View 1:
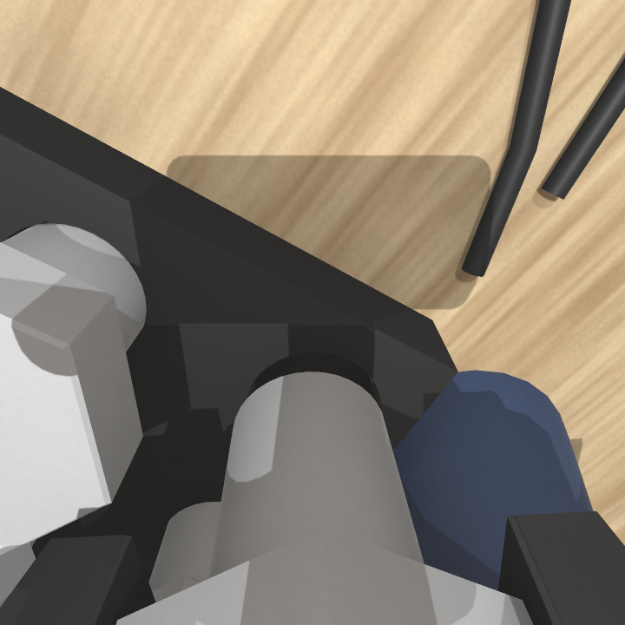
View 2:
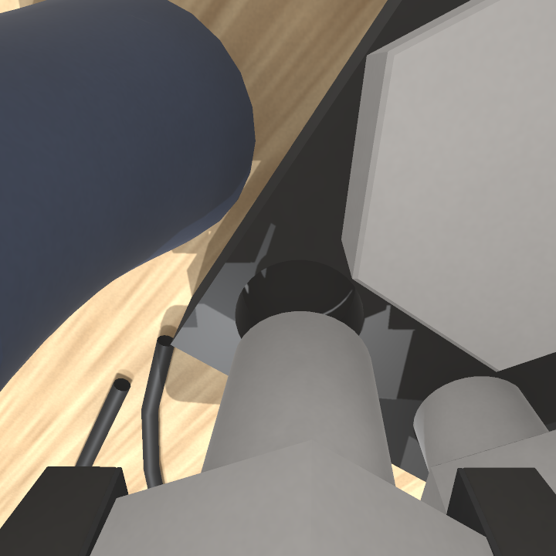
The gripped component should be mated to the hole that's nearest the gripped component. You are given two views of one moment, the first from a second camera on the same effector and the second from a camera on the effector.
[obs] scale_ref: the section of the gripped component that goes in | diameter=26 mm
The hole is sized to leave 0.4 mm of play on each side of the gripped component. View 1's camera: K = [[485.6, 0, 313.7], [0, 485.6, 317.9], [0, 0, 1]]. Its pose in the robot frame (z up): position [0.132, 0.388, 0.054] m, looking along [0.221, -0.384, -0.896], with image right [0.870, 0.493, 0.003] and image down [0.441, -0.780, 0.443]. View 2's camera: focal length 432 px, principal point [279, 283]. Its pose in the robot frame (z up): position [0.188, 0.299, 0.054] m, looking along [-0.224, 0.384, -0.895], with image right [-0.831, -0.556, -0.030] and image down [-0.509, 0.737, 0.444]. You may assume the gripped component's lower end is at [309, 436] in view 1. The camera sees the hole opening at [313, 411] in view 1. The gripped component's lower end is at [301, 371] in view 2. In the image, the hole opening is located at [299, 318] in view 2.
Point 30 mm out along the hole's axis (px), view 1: [314, 541]
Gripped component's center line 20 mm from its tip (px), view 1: [315, 534]
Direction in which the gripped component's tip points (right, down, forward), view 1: [-0.05, -0.44, 0.90]
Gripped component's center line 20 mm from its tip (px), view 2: [297, 457]
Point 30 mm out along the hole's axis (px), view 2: [301, 424]
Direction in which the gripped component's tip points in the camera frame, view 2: [0.07, -0.44, 0.89]
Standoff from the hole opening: 12.3 mm
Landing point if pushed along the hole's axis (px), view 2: [300, 335]
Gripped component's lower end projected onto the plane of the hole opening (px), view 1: [309, 394]

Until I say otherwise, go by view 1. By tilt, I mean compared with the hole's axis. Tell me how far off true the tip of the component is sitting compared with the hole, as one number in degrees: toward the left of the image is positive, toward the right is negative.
2°

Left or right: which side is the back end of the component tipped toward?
Right

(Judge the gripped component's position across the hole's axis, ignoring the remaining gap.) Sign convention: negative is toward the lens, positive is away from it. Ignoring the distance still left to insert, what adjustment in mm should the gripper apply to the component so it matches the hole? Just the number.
4.0

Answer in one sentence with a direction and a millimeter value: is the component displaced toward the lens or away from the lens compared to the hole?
It is displaced 4.0 mm toward the lens.

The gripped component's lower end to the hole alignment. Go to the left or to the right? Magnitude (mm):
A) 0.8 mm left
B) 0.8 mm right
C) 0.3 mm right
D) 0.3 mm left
B
